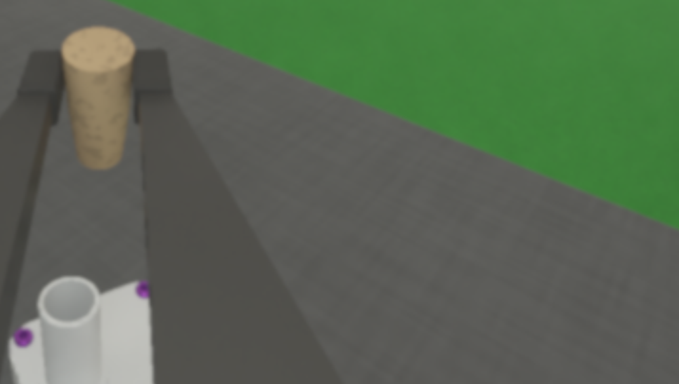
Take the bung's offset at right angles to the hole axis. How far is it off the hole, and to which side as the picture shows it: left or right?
9.1 mm to the right
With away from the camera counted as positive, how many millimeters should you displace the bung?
6.0 mm
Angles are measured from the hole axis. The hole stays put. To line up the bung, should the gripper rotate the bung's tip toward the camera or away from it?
Rotate the tip 11° toward the camera.
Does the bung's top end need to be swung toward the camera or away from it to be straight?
The top end needs to be swung away from the camera.
